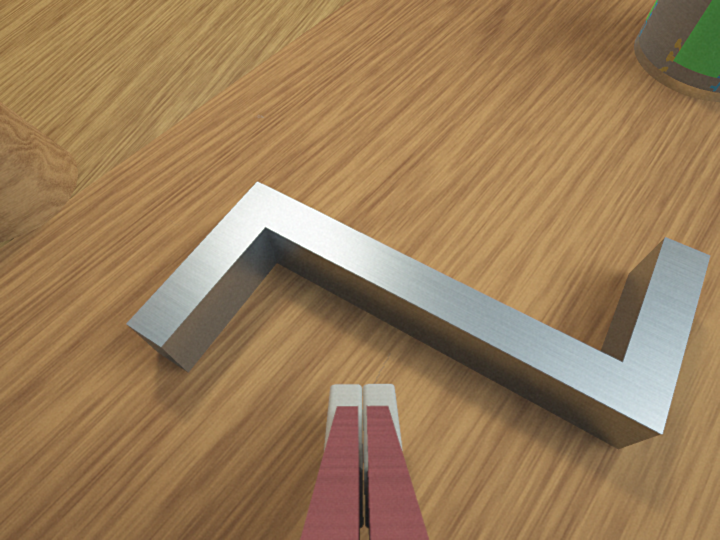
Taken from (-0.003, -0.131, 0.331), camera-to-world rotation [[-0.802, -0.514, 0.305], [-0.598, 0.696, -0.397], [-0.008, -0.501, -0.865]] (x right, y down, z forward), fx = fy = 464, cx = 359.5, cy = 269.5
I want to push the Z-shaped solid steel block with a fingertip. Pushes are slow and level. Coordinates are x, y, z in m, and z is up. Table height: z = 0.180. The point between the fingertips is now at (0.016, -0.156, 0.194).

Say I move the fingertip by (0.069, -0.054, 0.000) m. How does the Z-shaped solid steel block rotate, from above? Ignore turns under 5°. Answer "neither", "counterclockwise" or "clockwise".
clockwise

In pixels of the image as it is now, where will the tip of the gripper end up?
(302, 186)

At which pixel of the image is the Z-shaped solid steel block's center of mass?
(424, 305)

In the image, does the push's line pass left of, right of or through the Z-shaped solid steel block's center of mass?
Left of it

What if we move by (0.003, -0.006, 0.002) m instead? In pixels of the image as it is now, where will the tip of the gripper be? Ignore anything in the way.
(367, 386)

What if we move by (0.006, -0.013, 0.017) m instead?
(373, 343)

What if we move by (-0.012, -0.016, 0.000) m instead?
(427, 389)

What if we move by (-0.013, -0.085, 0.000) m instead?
(533, 237)

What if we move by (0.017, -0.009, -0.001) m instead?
(334, 353)

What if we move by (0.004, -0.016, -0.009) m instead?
(382, 368)
